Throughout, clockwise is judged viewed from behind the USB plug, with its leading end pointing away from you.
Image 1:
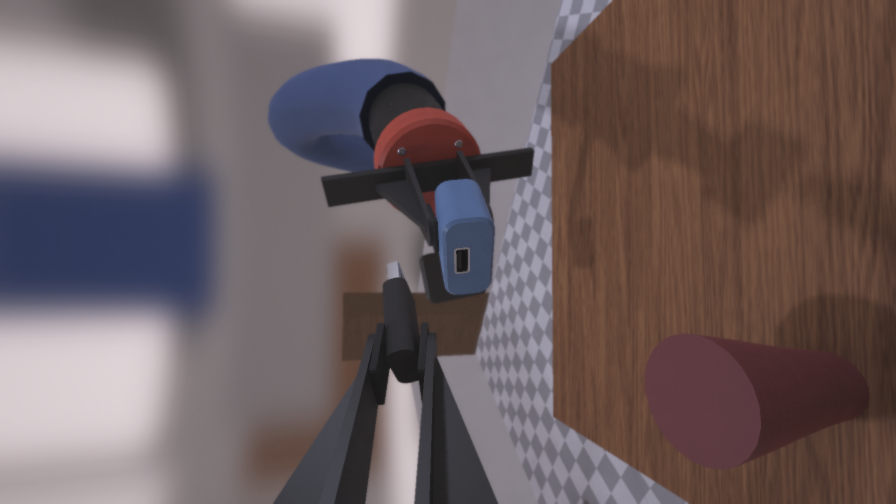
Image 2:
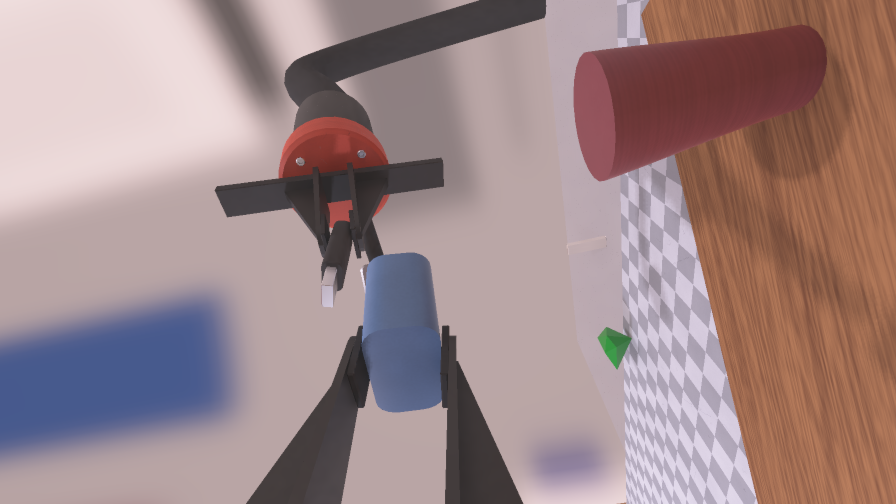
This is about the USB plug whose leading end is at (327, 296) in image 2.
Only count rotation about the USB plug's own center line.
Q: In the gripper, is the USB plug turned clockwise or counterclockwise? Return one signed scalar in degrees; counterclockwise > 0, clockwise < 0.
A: 11.7
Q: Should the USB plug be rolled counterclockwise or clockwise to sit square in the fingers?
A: Clockwise
